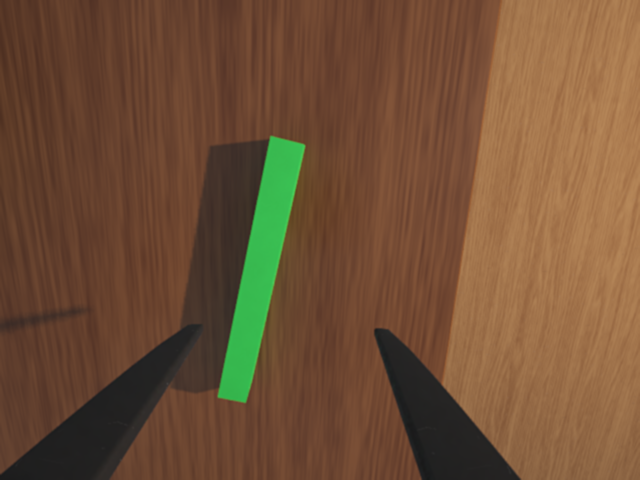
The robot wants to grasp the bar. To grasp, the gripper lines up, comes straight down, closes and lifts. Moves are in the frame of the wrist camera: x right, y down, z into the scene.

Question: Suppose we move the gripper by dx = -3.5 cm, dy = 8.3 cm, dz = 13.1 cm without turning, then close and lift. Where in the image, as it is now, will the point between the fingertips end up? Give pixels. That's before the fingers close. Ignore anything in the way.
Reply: (262, 386)

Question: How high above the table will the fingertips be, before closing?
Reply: 1.1 cm

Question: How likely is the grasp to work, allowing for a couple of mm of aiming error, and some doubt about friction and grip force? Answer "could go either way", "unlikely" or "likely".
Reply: unlikely
